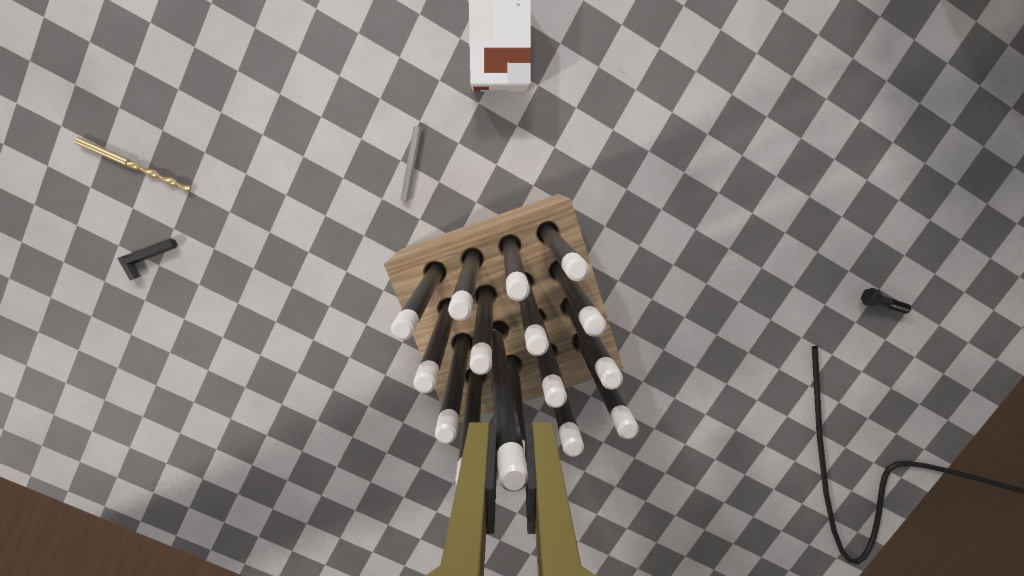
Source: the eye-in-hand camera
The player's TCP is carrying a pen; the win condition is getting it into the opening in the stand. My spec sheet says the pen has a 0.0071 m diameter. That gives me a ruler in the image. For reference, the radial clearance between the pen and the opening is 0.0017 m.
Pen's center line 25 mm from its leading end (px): (496, 345)
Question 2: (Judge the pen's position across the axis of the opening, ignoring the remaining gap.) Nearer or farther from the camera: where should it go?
farther
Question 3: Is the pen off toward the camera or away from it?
toward
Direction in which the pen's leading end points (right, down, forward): [-0.07, -0.21, 0.98]
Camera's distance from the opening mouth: 25.6 cm
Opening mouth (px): (498, 331)
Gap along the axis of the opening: 10 mm
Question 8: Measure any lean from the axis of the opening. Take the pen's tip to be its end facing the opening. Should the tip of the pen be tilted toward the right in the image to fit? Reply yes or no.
yes
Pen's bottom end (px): (493, 329)
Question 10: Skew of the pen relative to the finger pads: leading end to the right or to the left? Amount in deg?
4° left
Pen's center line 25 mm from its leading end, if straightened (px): (493, 347)
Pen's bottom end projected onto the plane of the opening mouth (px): (494, 323)
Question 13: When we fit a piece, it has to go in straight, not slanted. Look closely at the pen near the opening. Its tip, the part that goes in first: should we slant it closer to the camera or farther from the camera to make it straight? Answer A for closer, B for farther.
A
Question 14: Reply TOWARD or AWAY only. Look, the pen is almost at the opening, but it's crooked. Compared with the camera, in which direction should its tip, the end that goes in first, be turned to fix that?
TOWARD
